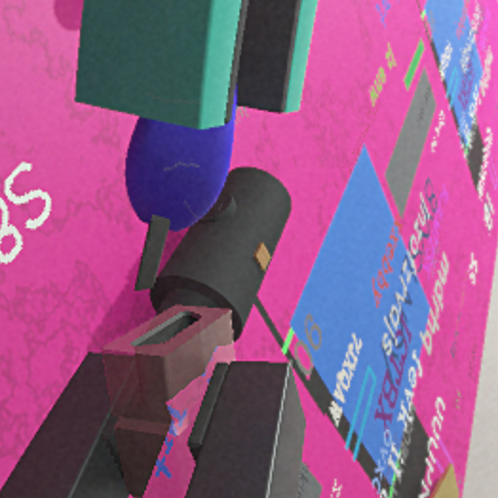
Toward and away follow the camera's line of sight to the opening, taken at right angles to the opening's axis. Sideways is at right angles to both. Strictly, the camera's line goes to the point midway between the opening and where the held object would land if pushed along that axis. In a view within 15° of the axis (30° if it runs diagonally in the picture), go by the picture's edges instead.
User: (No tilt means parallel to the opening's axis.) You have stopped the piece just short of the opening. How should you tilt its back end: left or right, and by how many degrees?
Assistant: Left, 16°

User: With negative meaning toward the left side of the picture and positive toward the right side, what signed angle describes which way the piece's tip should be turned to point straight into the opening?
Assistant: +16°

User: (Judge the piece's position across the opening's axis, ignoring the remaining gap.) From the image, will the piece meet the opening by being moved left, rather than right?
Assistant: No

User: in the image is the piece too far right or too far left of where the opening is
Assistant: too far left

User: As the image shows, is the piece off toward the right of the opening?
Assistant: No

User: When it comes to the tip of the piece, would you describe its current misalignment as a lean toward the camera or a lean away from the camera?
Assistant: Away

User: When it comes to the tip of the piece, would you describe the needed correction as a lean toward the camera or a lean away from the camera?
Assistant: Toward

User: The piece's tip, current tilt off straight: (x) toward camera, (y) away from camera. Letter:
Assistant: y

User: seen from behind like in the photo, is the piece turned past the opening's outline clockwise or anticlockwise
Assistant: anticlockwise
